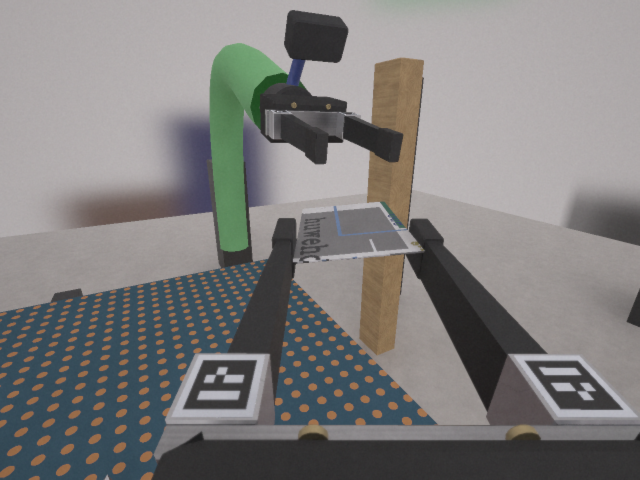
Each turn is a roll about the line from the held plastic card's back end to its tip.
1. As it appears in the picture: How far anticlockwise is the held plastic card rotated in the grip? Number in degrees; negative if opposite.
5.6
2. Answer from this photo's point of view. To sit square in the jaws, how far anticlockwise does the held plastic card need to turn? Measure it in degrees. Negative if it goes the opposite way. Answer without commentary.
-5.6
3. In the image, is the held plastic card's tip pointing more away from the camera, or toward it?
Away
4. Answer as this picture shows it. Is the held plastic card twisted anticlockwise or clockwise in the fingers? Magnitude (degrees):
Anticlockwise, 5.6°
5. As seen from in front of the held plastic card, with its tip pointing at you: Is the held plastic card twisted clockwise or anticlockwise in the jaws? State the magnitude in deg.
Clockwise, 5.6°
